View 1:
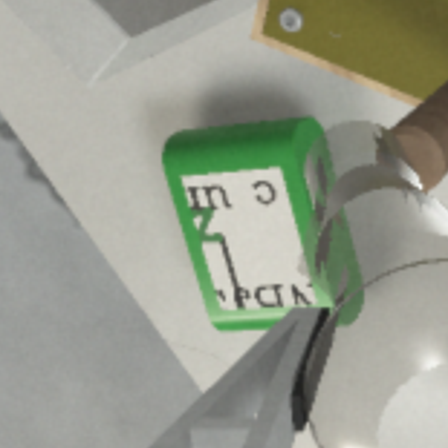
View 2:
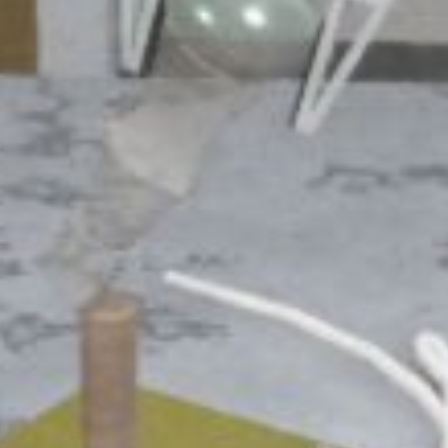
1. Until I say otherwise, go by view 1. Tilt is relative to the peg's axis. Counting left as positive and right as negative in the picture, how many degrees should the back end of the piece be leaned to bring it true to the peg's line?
31°
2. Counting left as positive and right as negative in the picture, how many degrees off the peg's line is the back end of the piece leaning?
-31°
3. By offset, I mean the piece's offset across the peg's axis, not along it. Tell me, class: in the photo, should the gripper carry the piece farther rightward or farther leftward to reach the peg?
It should carry it farther rightward.
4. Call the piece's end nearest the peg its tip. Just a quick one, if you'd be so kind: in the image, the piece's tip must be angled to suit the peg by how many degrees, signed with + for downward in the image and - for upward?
+2°
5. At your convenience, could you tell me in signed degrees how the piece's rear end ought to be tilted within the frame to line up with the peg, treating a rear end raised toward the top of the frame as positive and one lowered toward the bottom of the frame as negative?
+2°
